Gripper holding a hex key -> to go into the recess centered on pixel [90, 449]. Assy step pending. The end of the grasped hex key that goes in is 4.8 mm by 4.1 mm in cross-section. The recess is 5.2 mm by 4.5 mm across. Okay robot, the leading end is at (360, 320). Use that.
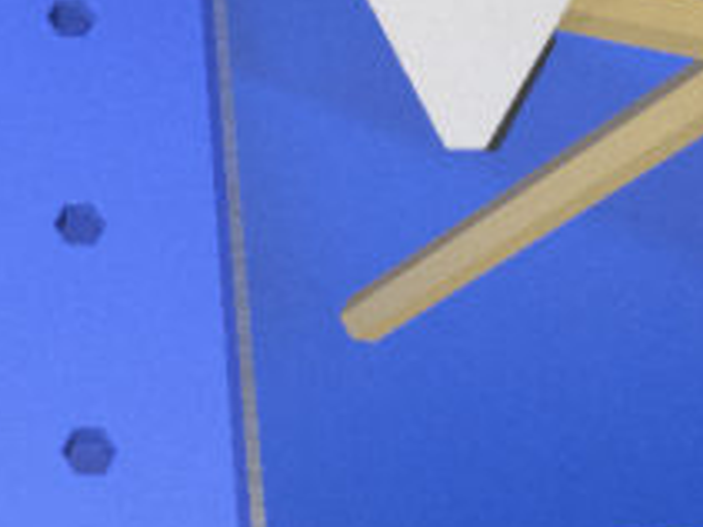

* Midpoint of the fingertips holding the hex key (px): (629, 110)
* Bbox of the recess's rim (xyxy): [64, 426, 116, 473]
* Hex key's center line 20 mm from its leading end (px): (481, 241)
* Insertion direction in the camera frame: [0.00, 0.35, 0.94]
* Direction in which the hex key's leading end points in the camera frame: [-0.34, 0.34, 0.88]
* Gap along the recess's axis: 0.51 cm
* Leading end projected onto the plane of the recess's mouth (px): (350, 338)
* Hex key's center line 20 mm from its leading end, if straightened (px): (402, 237)
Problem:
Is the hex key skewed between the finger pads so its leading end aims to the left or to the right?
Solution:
Left
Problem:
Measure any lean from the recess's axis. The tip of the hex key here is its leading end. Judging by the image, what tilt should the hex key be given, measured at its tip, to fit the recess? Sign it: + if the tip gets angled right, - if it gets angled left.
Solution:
19°
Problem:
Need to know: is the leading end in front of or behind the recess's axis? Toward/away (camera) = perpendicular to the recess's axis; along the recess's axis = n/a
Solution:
Behind
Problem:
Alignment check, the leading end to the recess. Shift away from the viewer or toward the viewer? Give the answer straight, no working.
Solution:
Toward
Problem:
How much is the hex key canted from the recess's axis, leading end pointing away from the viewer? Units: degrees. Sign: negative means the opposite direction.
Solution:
-8
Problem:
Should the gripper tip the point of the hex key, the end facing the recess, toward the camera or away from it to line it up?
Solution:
Away from it
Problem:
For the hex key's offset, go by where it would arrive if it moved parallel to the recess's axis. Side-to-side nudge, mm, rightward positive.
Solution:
-20.0 mm
